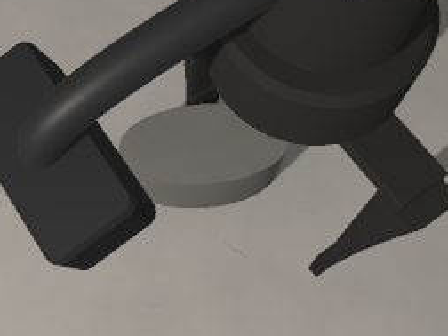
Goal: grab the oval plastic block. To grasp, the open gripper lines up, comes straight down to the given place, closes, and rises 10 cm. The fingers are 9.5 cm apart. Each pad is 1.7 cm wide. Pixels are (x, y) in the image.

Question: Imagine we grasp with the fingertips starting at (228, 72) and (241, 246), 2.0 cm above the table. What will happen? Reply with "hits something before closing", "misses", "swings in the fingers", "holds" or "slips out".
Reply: holds
